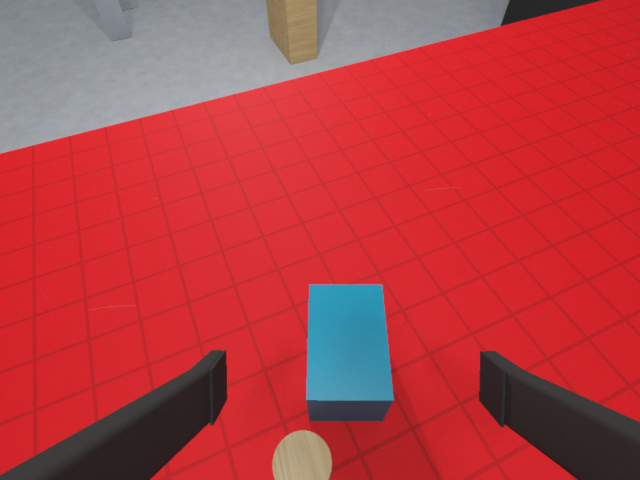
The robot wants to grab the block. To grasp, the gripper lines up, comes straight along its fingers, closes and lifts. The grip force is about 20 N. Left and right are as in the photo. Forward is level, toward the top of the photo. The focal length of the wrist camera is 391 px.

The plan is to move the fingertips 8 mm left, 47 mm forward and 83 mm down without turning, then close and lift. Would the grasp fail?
No

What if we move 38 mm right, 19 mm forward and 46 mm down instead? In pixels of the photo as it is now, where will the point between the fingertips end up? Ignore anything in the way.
(424, 366)

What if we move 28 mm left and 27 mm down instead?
(281, 395)

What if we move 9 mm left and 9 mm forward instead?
(327, 350)

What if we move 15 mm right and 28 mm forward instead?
(387, 305)

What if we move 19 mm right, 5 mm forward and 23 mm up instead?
(414, 337)

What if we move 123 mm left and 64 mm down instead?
(100, 416)

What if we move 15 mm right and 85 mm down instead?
(371, 424)

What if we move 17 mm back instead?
(355, 426)
